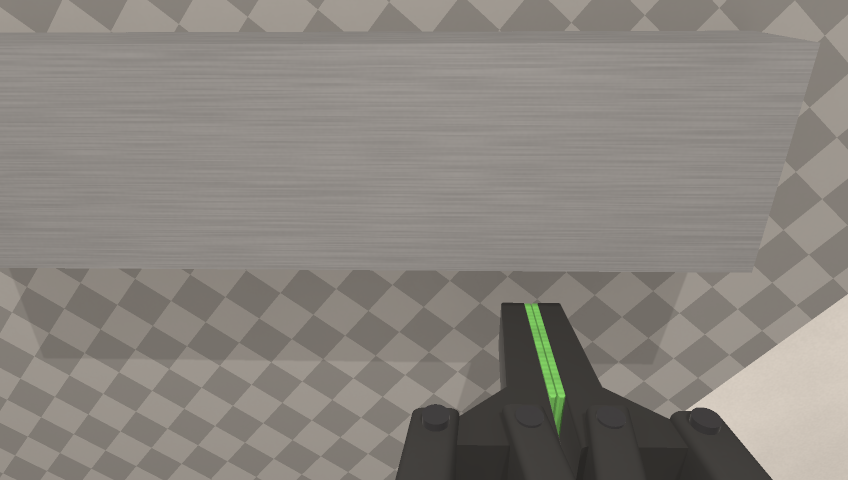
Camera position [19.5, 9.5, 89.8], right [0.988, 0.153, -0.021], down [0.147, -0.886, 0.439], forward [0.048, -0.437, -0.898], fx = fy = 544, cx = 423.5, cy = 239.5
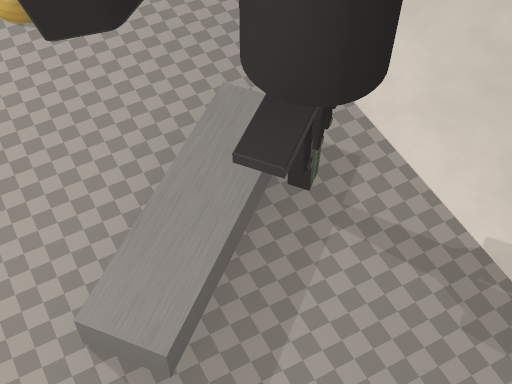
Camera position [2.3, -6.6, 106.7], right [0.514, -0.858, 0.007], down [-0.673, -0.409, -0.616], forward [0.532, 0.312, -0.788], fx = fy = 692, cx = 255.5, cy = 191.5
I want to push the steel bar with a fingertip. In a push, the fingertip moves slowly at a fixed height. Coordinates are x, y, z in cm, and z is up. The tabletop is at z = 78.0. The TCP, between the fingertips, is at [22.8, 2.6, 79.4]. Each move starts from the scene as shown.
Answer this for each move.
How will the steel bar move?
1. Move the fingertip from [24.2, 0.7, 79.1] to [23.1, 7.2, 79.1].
It slides, and turns counterclockwise by about 20° (seen from above).
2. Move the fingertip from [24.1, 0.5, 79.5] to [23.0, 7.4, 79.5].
It slides, and turns counterclockwise by about 20° (seen from above).
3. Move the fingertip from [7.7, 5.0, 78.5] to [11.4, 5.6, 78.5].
It slides along with almost no turn.
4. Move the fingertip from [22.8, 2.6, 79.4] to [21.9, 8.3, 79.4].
It slides, and turns counterclockwise by about 30° (seen from above).
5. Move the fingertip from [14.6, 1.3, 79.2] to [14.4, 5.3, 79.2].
It slides, and turns clockwise by about 15° (seen from above).
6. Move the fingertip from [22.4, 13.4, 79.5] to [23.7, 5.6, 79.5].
It slides, and turns clockwise by about 25° (seen from above).
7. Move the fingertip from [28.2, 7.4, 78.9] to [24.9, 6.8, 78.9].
It slides along with almost no turn.
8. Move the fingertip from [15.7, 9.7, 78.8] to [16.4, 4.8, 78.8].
It slides, and turns counterclockwise by about 25° (seen from above).
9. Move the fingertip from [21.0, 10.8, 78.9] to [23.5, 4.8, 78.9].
It slides, and turns clockwise by about 30° (seen from above).
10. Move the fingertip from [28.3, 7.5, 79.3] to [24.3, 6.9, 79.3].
It slides along with almost no turn.
